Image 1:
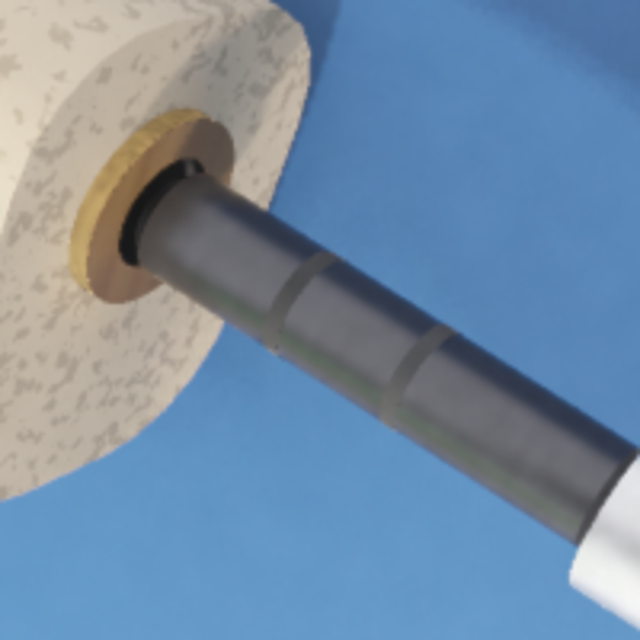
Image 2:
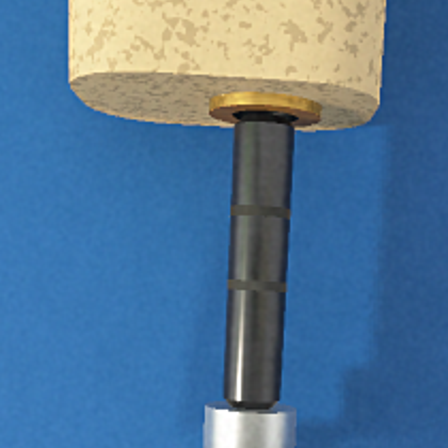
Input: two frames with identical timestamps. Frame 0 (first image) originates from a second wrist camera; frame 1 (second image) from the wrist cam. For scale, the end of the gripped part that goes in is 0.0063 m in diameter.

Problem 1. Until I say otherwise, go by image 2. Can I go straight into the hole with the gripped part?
Yes. It's lined up and straight, so push it straight in.
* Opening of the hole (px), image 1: [162, 212]
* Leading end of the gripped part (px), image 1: [164, 214]
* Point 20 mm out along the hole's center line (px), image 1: [467, 405]
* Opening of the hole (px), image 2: [265, 116]
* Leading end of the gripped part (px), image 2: [265, 118]
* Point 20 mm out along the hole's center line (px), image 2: [256, 312]
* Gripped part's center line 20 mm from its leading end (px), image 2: [255, 314]
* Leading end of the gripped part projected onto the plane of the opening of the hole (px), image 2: [265, 116]
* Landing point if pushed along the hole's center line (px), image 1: [162, 212]
